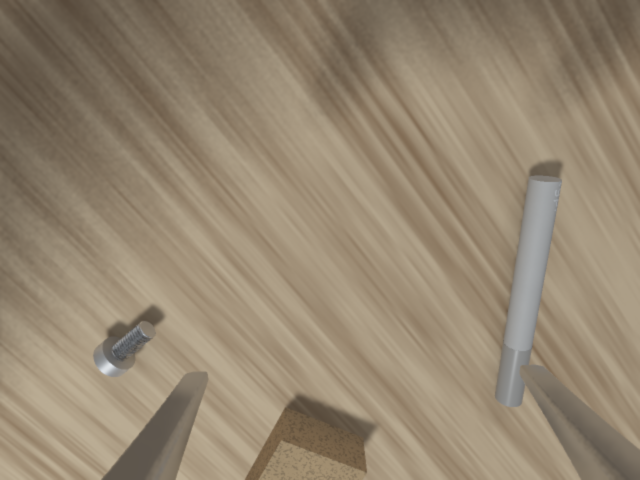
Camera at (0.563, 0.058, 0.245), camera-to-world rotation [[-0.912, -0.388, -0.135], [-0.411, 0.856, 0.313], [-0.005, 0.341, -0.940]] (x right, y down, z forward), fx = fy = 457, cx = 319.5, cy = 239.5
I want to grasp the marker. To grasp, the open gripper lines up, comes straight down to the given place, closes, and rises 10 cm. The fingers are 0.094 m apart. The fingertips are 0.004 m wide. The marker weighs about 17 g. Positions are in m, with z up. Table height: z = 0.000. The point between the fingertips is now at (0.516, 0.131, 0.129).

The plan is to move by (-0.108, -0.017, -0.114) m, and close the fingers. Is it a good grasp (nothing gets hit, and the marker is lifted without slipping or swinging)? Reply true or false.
false

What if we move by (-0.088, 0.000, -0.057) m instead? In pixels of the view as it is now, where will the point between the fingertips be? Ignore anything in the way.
(529, 363)

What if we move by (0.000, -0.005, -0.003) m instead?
(370, 353)

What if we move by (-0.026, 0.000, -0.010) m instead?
(432, 381)

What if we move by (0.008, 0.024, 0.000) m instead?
(308, 422)
